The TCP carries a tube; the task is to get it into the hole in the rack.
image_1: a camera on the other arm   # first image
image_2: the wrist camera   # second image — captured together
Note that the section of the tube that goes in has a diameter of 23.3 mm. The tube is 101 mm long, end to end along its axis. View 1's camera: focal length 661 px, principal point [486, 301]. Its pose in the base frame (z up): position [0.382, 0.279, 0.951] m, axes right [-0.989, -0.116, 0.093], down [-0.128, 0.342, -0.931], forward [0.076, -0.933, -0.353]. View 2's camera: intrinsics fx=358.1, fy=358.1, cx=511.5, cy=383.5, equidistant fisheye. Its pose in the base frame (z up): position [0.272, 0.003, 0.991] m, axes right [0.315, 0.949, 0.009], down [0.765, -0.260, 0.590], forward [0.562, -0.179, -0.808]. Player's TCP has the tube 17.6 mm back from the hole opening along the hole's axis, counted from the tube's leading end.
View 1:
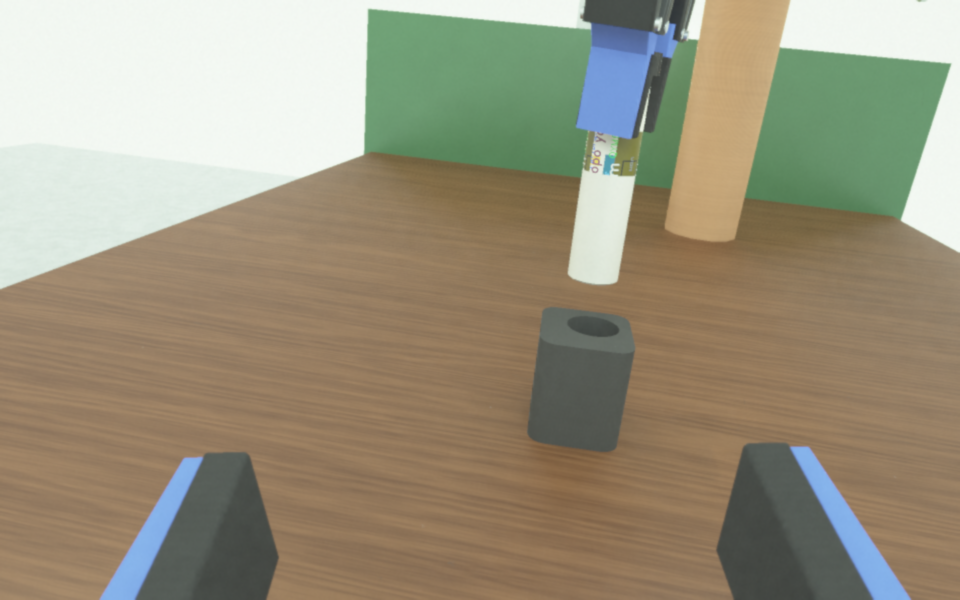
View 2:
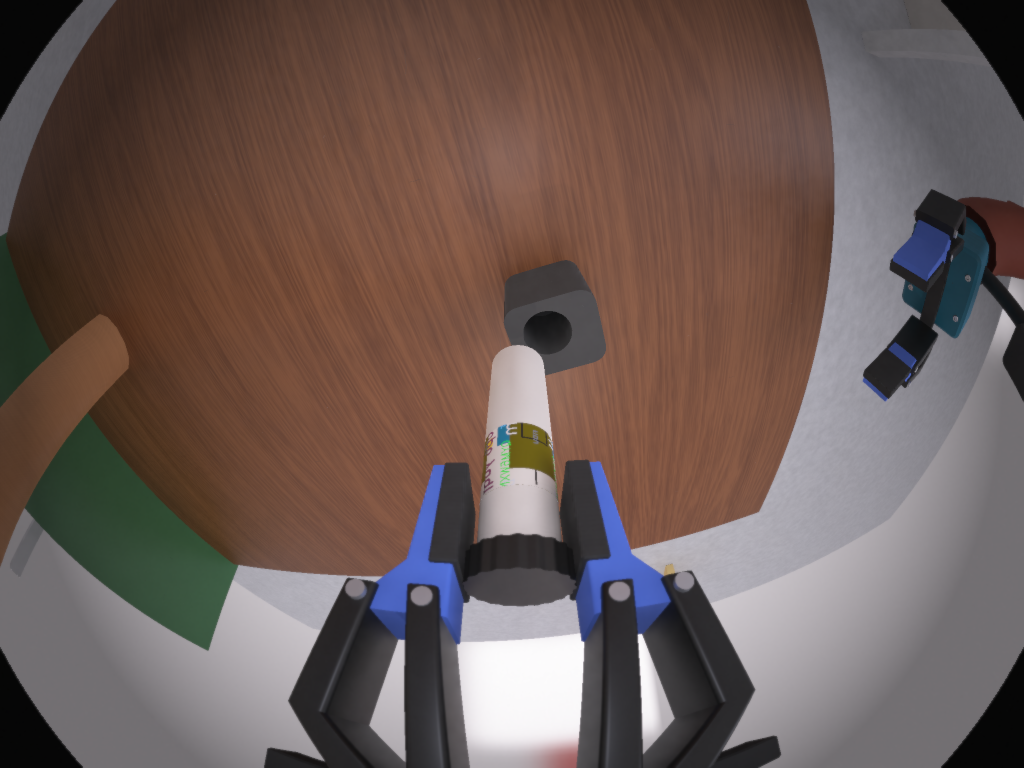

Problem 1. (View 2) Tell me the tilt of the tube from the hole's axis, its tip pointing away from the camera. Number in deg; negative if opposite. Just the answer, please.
0

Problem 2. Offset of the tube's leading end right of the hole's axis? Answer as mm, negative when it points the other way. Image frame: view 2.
-16

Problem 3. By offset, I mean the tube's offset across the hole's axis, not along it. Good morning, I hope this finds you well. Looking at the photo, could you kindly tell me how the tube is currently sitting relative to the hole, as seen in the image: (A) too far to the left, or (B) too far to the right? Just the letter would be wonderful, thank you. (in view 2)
A

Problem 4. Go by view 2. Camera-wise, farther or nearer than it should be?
Farther

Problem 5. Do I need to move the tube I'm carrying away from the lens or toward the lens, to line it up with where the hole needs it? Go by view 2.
I need to move it toward the lens.

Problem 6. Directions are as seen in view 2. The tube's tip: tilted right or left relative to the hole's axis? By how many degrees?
Right, 1 degree
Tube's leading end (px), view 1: [592, 278]
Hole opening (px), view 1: [593, 326]
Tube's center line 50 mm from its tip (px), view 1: [608, 172]
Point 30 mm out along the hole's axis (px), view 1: [603, 263]
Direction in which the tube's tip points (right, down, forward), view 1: [-0.10, 0.94, 0.34]
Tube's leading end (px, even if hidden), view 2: [517, 366]
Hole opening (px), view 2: [547, 333]
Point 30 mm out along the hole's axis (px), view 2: [554, 367]
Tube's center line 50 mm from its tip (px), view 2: [518, 447]
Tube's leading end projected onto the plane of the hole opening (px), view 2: [517, 346]
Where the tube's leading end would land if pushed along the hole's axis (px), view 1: [586, 312]
